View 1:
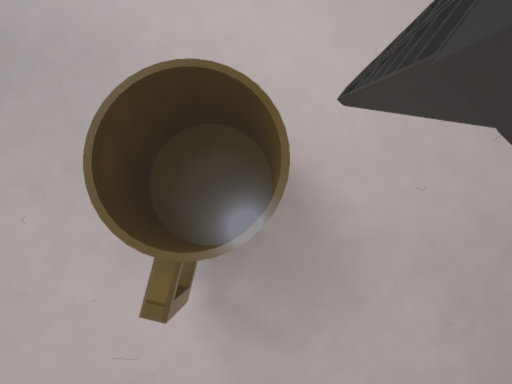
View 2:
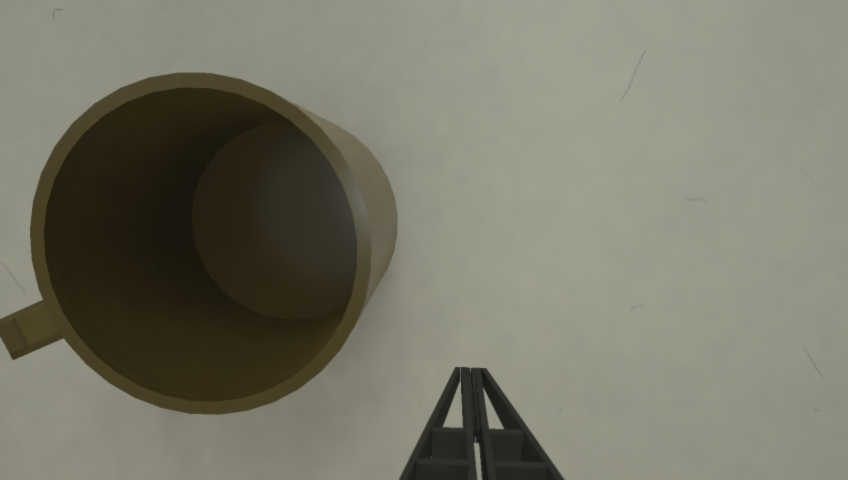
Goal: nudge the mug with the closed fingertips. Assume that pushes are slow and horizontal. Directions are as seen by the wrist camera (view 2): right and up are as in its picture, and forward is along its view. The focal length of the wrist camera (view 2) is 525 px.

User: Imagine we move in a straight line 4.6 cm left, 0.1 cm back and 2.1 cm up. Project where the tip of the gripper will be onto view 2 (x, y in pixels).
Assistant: (305, 299)

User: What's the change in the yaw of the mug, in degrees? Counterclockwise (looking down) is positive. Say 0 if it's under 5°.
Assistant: 0

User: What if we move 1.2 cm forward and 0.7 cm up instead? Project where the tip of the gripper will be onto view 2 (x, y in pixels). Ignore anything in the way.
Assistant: (466, 340)

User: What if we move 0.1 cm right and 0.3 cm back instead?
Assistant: (474, 377)

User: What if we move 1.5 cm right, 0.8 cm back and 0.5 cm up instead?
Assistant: (529, 364)

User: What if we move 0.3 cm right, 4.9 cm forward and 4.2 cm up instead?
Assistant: (465, 227)
